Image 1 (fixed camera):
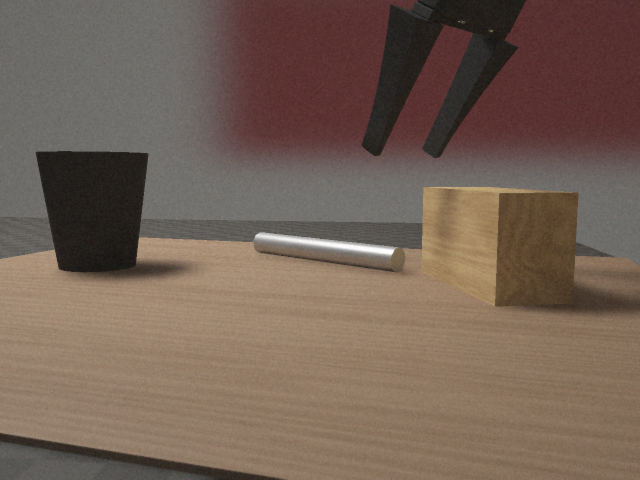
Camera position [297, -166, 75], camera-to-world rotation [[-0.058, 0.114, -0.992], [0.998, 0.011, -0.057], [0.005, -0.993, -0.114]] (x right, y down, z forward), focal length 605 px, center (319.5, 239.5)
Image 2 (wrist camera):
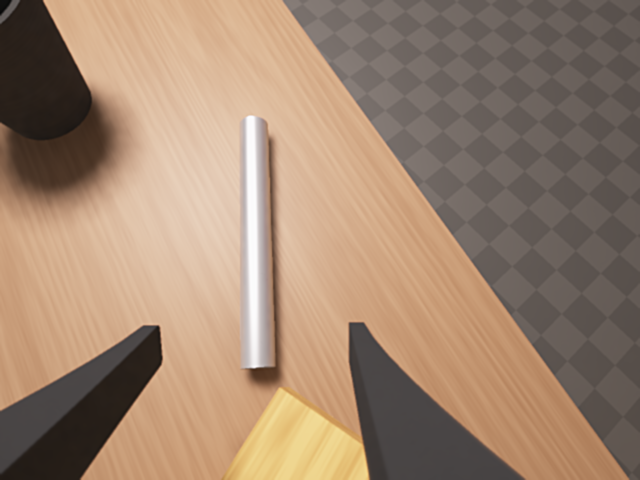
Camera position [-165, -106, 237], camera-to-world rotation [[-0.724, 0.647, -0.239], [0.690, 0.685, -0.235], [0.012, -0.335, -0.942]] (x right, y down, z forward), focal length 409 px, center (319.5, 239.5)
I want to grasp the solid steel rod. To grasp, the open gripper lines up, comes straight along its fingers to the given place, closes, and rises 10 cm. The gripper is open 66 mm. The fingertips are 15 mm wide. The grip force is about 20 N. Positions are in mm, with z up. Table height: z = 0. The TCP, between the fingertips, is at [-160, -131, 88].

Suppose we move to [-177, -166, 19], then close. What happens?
It slips out of the fingers as they lift.

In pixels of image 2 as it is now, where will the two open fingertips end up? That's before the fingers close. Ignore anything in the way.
[194, 285] and [316, 283]

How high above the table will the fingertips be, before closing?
19 mm
